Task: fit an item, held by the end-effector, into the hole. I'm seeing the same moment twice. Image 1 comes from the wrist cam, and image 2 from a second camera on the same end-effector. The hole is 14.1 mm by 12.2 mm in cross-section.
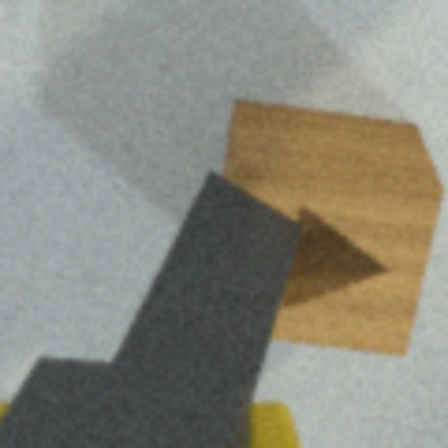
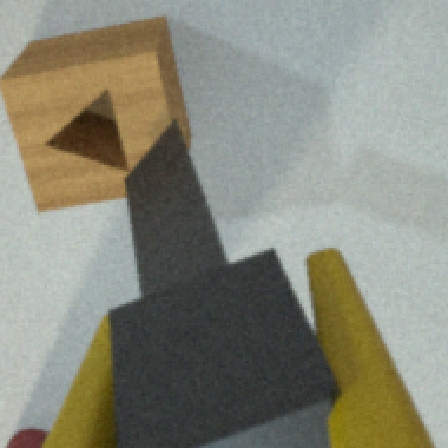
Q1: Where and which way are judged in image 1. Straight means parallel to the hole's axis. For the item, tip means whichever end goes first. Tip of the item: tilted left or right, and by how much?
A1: Right by 9°
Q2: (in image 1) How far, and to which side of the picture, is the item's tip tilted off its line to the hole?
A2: 9° to the right
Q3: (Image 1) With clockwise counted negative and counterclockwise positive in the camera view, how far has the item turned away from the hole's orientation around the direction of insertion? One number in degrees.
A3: +8°
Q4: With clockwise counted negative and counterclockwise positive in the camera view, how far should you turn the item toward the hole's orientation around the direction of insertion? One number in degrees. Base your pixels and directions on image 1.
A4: -8°
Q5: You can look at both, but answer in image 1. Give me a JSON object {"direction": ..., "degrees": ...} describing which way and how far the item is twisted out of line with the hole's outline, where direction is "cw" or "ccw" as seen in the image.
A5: {"direction": "ccw", "degrees": 8}
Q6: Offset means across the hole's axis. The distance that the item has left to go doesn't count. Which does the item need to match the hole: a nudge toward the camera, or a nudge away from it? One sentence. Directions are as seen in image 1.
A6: It needs a nudge away from the camera.
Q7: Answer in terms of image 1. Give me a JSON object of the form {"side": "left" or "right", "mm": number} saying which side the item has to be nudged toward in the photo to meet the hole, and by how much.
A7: {"side": "right", "mm": 9.0}
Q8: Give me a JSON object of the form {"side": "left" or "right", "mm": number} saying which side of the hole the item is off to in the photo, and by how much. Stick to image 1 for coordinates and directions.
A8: {"side": "left", "mm": 9.0}
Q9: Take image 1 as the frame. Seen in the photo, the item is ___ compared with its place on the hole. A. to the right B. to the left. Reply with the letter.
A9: B
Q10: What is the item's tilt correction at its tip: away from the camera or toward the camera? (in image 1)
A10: The tip needs 3° toward the camera.
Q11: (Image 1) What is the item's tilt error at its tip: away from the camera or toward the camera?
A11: The tip is off by 3° away from the camera.
